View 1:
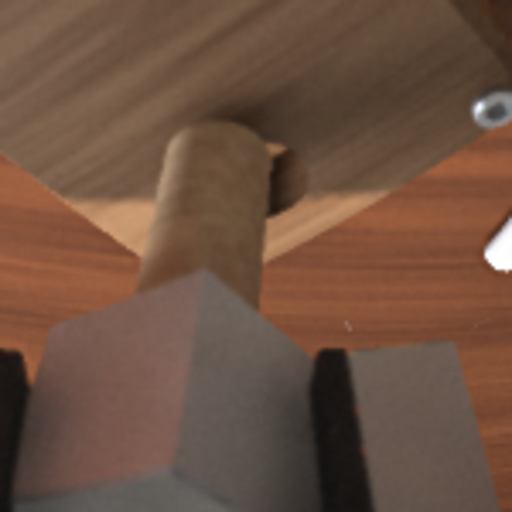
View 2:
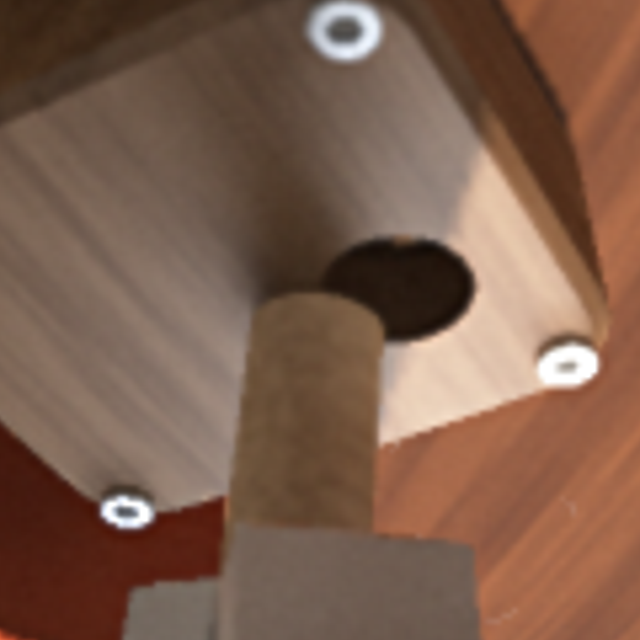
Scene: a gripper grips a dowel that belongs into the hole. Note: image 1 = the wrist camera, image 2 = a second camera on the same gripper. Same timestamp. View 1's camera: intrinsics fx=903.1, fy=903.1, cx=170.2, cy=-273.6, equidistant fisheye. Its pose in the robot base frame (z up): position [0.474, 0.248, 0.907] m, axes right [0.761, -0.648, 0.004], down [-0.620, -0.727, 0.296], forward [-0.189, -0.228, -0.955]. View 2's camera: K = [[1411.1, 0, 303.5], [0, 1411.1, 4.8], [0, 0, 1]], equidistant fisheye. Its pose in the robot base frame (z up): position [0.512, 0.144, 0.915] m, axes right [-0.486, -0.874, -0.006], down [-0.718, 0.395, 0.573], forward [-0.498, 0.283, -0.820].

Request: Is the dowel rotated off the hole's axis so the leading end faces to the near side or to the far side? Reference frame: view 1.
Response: far side

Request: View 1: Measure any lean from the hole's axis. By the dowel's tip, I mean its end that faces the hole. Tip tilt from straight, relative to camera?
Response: 4° away from the camera.

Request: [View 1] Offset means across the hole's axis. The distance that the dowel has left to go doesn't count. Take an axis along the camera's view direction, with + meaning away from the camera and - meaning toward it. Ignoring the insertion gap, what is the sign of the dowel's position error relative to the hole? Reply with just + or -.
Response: -

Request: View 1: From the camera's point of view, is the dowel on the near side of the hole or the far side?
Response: The near side.

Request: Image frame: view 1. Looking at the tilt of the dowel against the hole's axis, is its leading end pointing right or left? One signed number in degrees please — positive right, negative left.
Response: 8

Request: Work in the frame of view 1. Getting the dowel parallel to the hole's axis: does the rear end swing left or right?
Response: right

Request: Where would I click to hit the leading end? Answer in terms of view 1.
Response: (218, 159)

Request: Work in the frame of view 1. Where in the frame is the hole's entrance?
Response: (253, 183)

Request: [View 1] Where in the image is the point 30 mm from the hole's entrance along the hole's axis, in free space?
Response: (275, 395)

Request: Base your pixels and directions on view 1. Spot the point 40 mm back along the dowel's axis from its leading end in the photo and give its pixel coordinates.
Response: (168, 464)

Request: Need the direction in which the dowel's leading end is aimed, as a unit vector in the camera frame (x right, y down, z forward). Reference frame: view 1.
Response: [0.14, -0.25, 0.96]

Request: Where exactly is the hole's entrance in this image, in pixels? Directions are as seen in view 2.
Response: (397, 291)

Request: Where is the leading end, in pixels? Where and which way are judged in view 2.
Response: (316, 332)

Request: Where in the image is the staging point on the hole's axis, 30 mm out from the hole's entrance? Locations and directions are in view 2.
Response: (413, 587)

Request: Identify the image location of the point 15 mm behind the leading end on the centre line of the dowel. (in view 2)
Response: (302, 482)

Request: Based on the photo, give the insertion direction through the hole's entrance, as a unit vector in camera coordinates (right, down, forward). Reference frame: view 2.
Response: [0.01, -0.57, 0.82]

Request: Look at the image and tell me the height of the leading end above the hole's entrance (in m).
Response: 0.0020 m

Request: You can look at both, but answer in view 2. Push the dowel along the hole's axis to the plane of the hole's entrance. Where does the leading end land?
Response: (316, 315)

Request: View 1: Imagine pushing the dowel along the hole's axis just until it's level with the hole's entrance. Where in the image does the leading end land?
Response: (218, 147)
